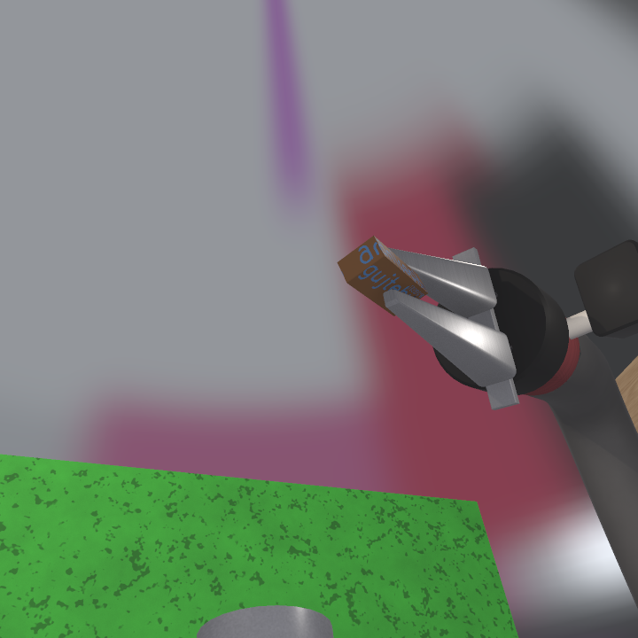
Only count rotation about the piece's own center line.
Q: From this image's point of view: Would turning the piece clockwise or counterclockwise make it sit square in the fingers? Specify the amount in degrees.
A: clockwise, 16°
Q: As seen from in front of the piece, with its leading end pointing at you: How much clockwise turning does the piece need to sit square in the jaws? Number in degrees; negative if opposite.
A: 16
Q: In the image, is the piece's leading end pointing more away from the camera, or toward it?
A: toward
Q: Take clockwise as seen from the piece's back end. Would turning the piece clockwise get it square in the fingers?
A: no
